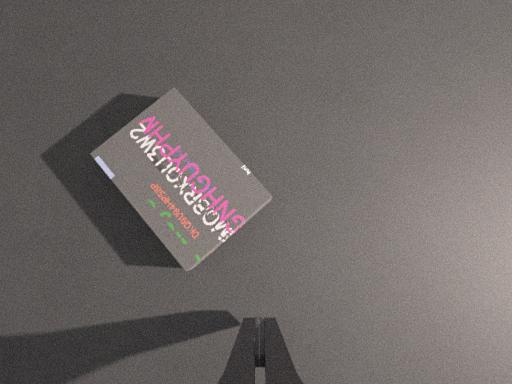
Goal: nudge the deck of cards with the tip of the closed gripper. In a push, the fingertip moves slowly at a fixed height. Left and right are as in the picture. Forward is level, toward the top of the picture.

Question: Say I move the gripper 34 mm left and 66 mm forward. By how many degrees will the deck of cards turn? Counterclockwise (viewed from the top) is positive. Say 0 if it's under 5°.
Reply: 0
